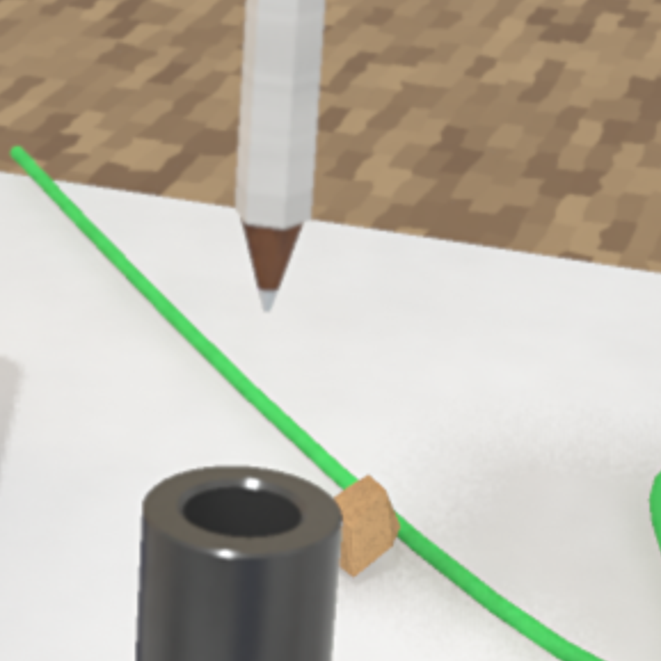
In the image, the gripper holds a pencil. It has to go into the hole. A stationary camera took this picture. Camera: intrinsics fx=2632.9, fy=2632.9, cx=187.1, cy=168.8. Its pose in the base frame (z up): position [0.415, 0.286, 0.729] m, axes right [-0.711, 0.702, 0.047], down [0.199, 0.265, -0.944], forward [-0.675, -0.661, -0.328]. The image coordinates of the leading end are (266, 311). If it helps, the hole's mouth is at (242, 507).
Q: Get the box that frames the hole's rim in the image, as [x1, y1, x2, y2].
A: [183, 481, 301, 535]

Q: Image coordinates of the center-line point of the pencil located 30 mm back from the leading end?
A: (281, 70)

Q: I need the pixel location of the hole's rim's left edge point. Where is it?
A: (182, 503)

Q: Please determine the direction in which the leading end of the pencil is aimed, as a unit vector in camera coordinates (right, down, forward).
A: [-0.05, 0.94, 0.33]

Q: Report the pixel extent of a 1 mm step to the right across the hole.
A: 8.1

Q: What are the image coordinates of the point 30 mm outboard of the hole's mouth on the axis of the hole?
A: (255, 280)

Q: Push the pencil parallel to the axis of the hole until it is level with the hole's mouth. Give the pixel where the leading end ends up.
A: (254, 515)

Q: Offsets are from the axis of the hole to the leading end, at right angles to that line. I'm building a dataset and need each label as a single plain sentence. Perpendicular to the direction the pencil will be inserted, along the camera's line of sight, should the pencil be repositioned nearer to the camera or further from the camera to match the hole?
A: It should be repositioned further from the camera.

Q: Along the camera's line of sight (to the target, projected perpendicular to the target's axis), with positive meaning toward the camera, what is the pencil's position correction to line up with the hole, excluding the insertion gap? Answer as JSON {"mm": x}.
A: {"mm": -2}

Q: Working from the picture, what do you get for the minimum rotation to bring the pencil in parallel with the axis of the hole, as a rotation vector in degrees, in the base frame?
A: [0, 0, 0]

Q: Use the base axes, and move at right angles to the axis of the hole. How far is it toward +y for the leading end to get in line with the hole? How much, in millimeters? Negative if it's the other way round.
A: -2

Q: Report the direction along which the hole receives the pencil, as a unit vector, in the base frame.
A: [0.00, 0.00, -1.00]

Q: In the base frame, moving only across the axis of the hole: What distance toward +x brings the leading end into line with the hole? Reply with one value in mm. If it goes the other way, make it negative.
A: 0

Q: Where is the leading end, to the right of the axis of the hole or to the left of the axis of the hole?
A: Right

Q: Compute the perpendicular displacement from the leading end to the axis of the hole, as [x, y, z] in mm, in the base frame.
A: [-0.4, -2.4, 0.0]
